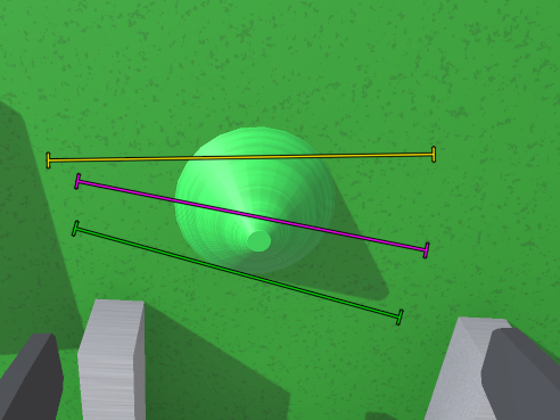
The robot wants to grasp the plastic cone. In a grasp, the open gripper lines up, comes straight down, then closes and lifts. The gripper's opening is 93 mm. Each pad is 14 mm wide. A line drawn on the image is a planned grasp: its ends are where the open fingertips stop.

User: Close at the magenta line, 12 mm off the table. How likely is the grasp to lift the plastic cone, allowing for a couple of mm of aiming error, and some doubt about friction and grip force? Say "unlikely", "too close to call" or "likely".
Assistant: unlikely
